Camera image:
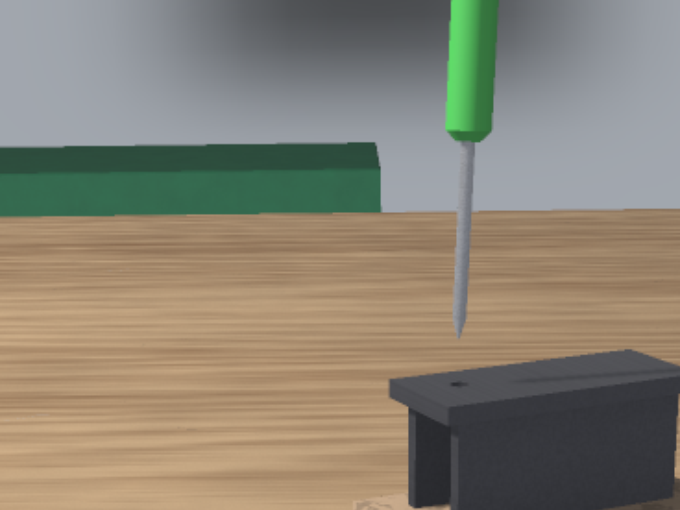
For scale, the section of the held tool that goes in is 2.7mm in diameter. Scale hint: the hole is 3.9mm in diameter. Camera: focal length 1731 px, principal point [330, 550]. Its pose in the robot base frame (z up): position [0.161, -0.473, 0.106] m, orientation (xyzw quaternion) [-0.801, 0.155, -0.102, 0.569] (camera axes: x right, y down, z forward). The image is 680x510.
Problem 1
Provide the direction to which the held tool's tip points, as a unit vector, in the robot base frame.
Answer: [-0.07, -0.06, -1.00]
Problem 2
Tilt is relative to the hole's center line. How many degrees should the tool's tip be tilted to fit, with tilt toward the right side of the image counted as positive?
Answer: 2.2°
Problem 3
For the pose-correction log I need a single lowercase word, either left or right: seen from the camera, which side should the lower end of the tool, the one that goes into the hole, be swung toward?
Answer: right
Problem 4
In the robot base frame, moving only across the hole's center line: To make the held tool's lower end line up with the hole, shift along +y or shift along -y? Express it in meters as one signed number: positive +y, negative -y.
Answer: 0.0005
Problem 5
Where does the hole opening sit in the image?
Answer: [459, 384]
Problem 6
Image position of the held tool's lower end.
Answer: [458, 339]
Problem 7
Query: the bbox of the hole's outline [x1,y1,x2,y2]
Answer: [449, 381, 469, 386]
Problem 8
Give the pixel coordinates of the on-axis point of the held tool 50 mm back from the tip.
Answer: [471, 74]
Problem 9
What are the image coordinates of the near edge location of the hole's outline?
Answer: [459, 386]
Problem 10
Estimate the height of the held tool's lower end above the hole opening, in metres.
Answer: 0.0093 m
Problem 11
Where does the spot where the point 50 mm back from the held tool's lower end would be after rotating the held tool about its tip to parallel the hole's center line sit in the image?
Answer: [461, 75]
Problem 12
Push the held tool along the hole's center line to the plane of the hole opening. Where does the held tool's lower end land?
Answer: [457, 385]
